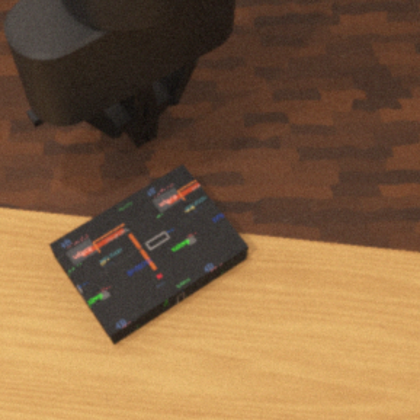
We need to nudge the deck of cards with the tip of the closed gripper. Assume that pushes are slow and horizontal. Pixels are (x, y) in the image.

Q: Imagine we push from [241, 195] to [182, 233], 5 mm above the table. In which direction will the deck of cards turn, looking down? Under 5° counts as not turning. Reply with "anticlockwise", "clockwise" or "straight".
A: straight
